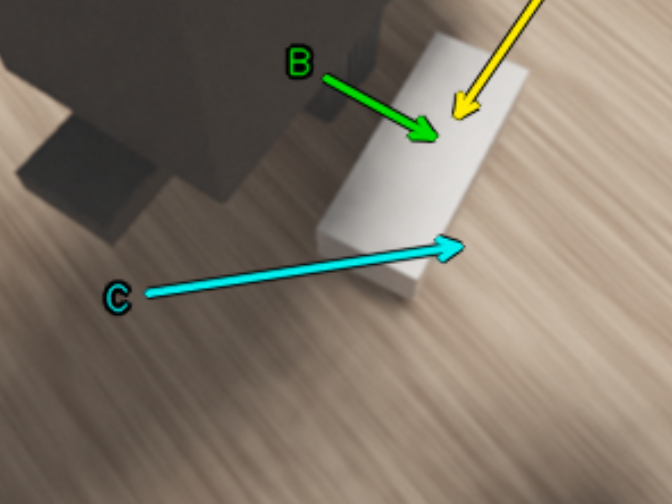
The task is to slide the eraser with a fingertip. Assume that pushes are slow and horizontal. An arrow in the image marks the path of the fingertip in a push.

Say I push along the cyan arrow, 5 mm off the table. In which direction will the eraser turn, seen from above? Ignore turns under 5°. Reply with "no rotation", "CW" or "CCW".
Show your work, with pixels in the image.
The push goes from [148, 293] to [458, 246].
In the image, it goes mostly right.
The center of mass is at [425, 160].
The push's line passes below the center of mass.
Pushing right, below the center of mass, turns it counterclockwise.
Answer: CCW
